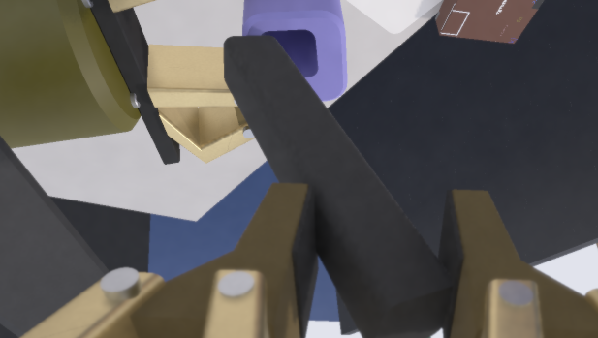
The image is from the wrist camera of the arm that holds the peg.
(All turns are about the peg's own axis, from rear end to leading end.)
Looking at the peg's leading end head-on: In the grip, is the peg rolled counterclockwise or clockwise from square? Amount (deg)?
counterclockwise, 11 degrees
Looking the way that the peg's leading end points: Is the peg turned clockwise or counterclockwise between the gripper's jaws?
clockwise
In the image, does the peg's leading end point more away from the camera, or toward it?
away
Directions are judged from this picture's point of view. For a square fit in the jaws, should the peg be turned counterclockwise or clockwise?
counterclockwise
